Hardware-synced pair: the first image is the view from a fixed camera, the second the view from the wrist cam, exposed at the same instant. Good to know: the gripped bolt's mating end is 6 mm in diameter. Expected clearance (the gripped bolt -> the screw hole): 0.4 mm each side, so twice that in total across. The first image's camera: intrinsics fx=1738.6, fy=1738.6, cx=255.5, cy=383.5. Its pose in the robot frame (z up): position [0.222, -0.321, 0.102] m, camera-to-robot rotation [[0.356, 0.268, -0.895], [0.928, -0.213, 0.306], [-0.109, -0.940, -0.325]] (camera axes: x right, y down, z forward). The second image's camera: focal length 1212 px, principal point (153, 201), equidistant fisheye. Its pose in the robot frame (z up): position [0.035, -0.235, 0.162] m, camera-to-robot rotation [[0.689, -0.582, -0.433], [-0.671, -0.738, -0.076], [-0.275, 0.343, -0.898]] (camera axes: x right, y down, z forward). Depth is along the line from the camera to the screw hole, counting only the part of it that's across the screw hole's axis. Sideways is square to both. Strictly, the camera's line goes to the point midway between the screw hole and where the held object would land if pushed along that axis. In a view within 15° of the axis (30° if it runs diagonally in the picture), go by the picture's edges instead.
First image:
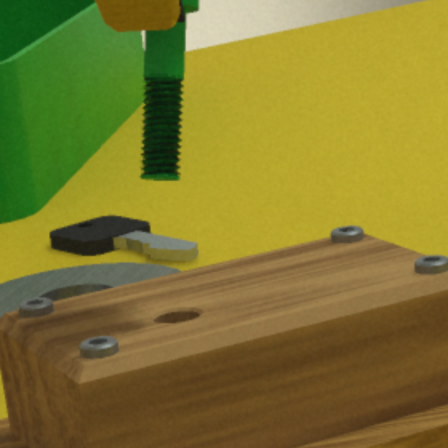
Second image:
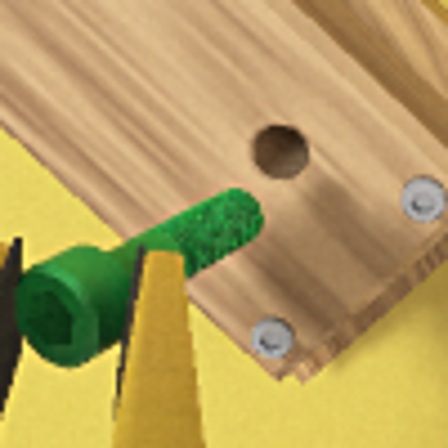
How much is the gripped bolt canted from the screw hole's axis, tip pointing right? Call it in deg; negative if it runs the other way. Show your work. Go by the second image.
Tip at (240, 214)
30 mm back along its center line: (51, 318)
If it were straight, that would be at (159, 347)
The difference has a component of 110.0 px left
At about 12.35 px/mm, that's 110.0 / 12.35 = 8.9 mm
Its back end leans asin(8.9 / 30) = 17° that way, so its tip points right
Answer: 17

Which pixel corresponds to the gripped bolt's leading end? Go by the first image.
(160, 179)

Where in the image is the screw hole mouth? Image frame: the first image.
(176, 315)

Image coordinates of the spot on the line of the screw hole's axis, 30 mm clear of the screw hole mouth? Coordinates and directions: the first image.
(150, 112)

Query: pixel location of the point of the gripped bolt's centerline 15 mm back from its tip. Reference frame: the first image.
(163, 73)

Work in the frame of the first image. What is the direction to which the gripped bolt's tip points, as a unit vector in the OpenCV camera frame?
[-0.04, 1.00, 0.03]

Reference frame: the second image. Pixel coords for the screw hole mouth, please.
(280, 153)

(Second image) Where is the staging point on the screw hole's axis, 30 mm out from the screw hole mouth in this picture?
(222, 251)

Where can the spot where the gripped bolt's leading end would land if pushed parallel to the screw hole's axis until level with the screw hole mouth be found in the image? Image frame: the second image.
(276, 153)

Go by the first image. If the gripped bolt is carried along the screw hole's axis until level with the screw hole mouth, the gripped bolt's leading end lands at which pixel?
(177, 314)
